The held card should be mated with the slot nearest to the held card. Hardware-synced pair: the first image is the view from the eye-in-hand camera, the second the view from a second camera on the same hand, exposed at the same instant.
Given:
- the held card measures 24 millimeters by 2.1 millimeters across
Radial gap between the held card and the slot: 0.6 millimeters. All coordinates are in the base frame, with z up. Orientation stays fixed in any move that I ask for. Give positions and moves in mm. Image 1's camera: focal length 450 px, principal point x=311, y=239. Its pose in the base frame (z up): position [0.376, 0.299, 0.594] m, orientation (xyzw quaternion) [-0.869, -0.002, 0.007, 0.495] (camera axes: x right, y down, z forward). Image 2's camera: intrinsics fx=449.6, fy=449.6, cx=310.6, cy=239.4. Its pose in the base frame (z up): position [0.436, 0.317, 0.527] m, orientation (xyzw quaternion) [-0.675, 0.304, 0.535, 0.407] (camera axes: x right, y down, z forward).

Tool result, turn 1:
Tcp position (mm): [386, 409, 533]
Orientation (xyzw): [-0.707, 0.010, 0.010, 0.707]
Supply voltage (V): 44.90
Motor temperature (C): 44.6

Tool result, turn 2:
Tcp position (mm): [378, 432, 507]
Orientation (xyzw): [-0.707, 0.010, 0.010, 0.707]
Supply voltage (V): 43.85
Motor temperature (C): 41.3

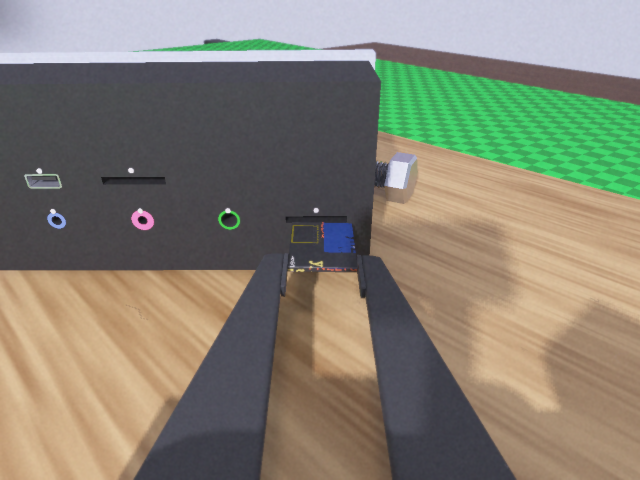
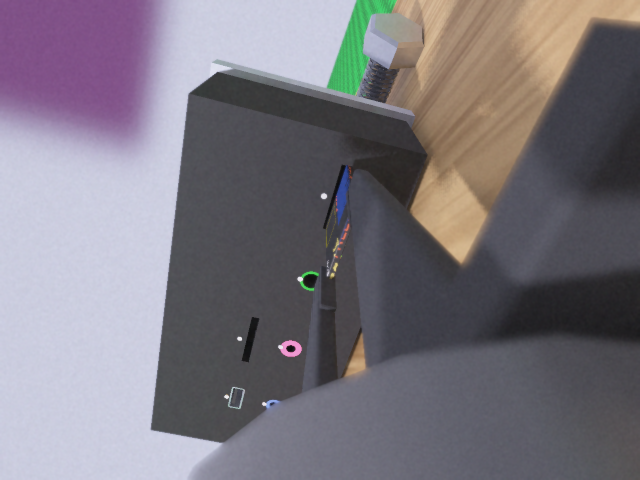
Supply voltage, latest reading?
43.85 V

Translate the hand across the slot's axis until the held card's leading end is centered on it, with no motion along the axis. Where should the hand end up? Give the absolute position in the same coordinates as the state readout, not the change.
[376, 432, 507]

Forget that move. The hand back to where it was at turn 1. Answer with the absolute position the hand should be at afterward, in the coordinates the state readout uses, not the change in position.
[386, 409, 533]
